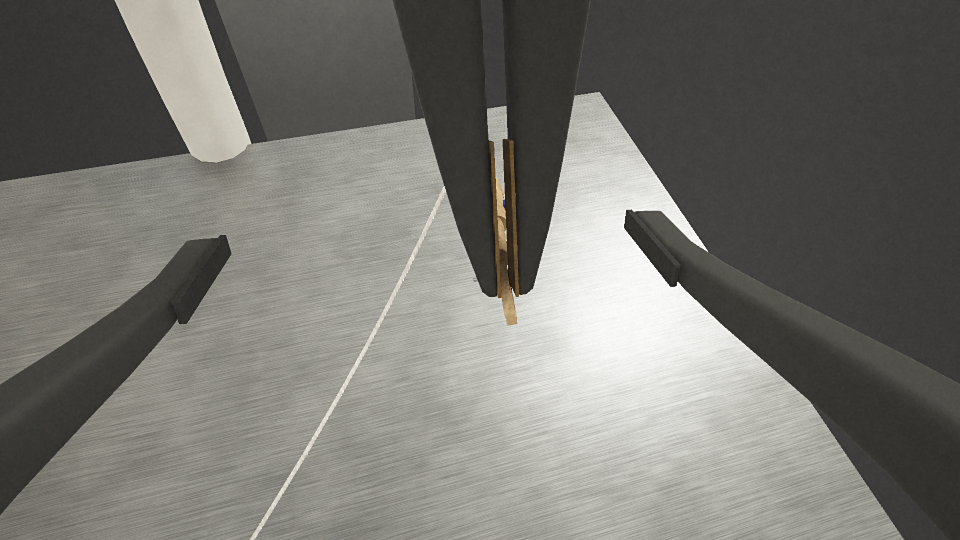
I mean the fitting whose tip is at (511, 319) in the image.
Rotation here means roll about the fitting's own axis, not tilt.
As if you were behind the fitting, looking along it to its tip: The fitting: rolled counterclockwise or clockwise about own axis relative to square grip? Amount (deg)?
clockwise, 11 degrees

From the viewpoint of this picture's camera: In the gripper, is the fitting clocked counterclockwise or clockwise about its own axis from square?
counterclockwise

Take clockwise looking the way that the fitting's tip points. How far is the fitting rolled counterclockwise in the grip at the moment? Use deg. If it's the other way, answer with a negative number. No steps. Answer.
-11
